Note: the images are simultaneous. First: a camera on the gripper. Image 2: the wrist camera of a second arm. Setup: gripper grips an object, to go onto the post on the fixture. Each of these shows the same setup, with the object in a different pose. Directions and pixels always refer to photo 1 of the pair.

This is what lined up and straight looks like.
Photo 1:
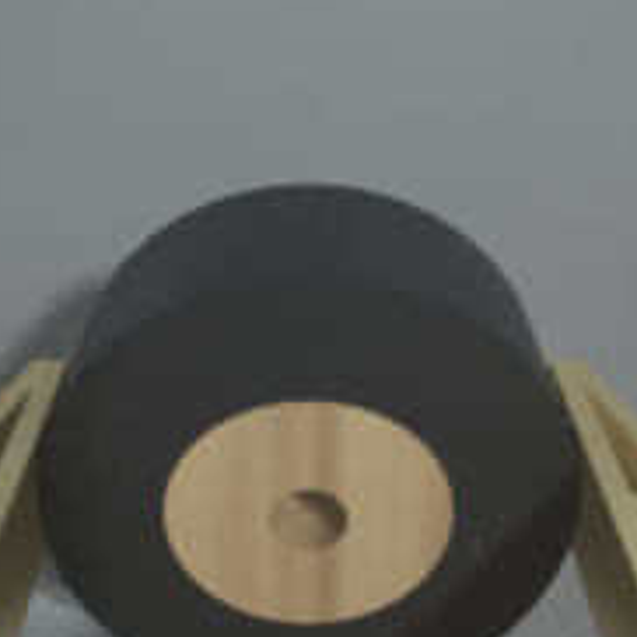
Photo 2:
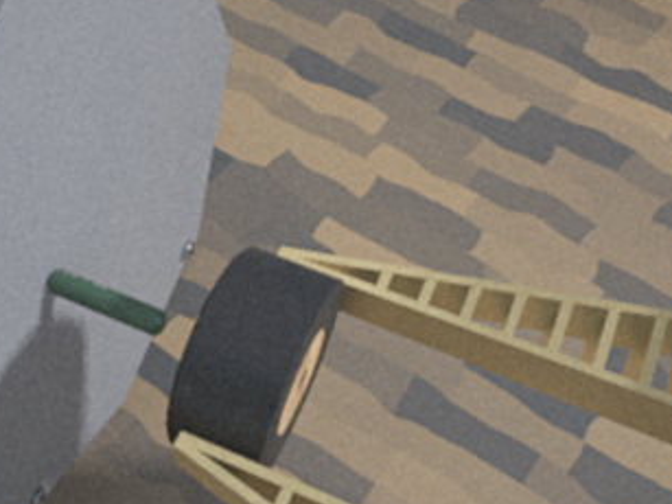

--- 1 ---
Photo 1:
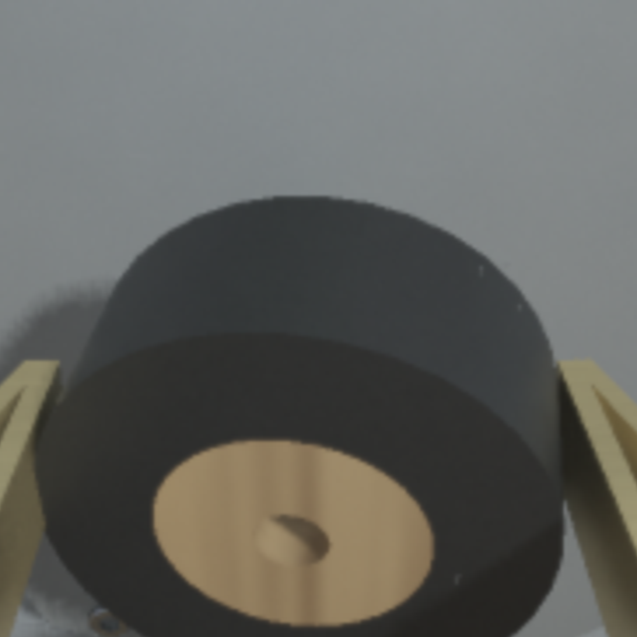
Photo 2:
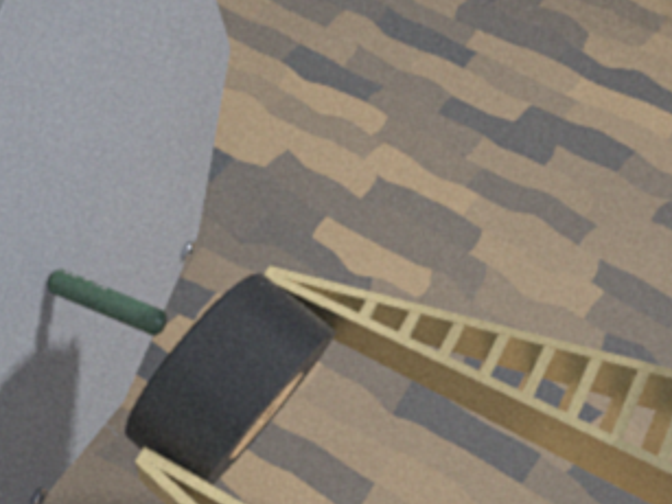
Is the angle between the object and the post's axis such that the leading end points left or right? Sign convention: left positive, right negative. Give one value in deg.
-16
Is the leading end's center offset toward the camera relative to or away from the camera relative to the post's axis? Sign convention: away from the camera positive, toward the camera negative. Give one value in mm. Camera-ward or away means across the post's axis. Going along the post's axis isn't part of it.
1
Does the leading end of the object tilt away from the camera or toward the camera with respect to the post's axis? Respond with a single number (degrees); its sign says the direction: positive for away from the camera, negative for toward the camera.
-7

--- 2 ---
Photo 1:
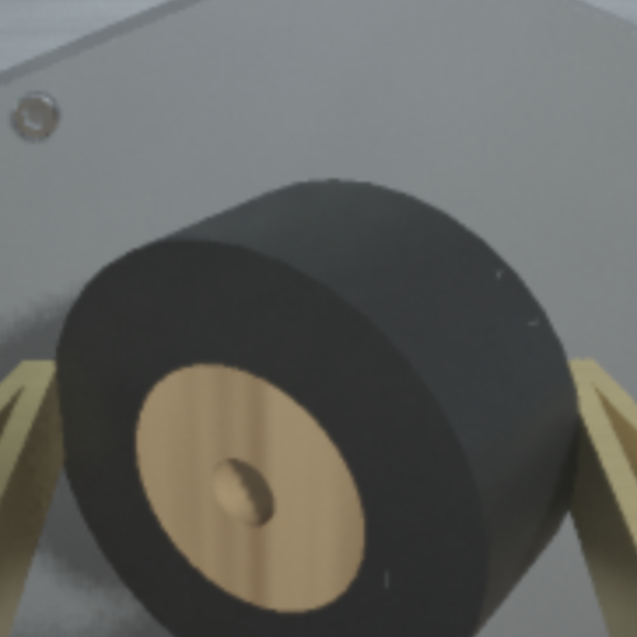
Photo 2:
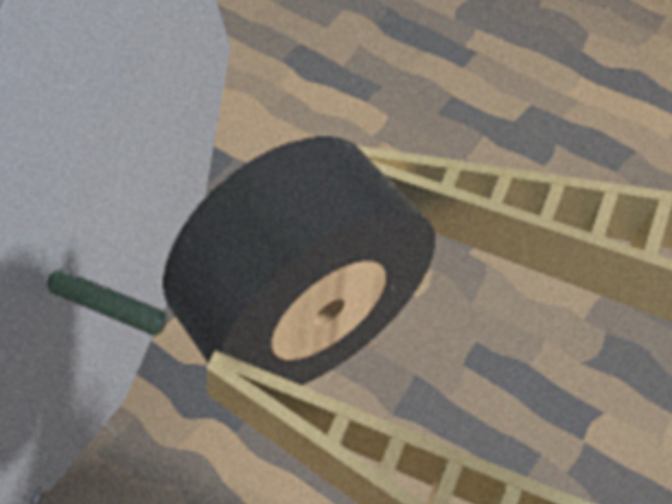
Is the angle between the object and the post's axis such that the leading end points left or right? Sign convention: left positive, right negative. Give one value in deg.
-34
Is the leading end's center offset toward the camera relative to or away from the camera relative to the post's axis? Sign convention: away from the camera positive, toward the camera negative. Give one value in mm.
-28
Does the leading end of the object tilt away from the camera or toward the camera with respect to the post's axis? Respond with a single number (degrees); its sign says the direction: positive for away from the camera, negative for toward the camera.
4

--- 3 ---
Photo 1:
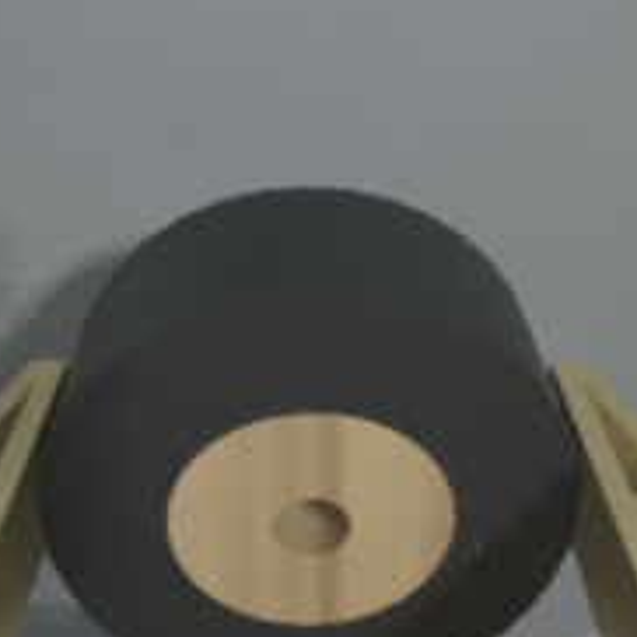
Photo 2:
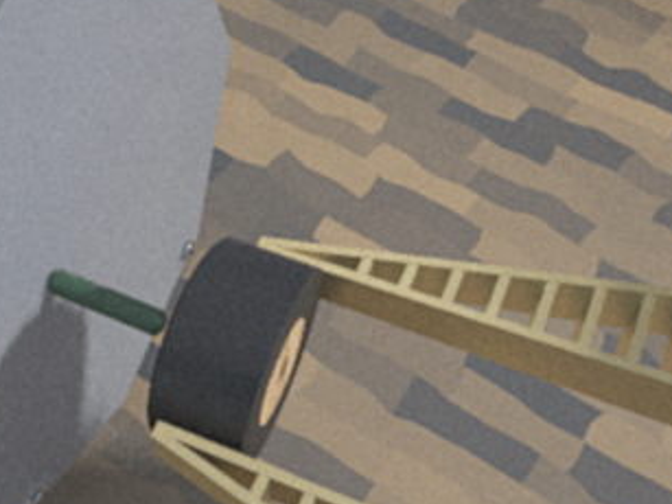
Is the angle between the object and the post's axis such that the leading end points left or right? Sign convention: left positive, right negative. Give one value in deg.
2
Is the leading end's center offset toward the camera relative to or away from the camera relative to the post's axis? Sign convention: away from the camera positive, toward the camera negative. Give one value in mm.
-1
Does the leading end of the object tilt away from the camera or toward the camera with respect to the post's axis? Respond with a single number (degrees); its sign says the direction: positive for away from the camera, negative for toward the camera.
1
